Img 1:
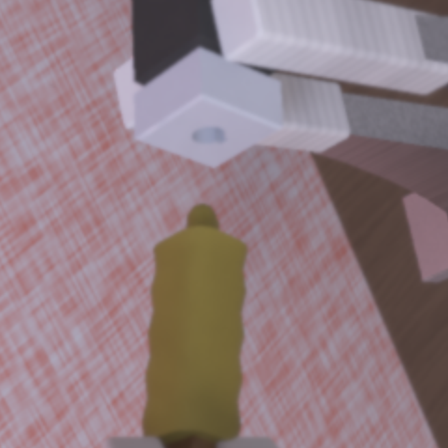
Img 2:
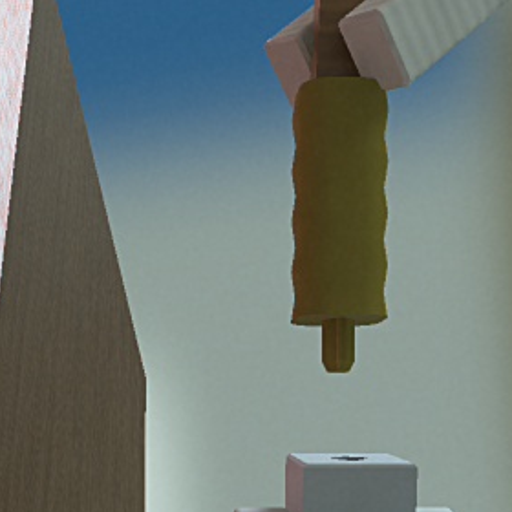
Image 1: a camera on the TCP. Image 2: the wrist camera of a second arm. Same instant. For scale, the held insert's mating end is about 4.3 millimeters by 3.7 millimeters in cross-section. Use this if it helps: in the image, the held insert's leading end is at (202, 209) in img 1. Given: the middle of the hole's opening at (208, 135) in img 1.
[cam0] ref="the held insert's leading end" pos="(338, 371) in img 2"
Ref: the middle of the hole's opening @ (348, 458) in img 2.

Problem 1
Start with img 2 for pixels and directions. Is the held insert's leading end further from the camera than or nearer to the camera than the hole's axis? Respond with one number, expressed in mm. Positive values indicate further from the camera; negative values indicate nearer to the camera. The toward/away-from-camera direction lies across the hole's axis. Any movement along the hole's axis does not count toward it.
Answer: 0.0
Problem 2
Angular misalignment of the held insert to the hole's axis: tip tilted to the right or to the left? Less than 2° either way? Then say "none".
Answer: none
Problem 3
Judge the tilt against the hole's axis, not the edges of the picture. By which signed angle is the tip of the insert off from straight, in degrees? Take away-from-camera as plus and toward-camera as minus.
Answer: -7°
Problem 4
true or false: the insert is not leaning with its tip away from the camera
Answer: true
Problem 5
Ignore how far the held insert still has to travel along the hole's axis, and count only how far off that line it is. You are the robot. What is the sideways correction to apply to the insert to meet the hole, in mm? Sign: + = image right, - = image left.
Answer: +1.4 mm
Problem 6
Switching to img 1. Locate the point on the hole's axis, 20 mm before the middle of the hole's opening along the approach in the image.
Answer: (215, 280)
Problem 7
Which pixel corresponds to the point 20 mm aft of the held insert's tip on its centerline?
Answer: (194, 354)
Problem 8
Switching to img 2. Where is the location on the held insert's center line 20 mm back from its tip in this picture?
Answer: (339, 195)
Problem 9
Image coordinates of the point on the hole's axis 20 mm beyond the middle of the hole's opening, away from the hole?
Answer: (353, 280)
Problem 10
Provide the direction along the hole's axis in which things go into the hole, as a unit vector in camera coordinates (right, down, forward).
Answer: [0.00, 0.99, 0.13]
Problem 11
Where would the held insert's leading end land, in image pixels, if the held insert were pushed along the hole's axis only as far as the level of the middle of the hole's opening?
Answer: (336, 458)
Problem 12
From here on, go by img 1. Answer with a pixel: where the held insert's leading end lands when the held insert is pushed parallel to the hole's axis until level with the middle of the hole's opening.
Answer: (199, 139)
